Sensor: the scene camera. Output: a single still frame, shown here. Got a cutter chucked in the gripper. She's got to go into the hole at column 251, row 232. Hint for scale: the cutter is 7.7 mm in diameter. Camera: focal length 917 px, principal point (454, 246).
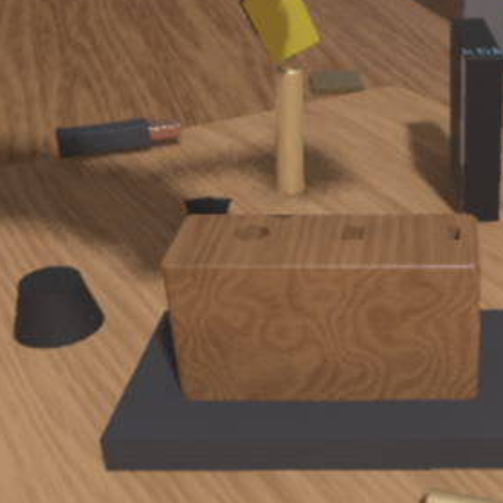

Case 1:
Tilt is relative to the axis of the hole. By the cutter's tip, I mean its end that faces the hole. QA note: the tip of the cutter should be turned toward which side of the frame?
Right

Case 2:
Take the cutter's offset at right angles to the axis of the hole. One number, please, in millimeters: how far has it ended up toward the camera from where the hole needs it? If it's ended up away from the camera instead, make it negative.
-2.0 mm

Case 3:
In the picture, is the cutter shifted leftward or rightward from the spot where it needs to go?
It's shifted rightward.

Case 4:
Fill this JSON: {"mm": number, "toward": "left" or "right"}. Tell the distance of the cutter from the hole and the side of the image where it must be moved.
{"mm": 12.1, "toward": "left"}
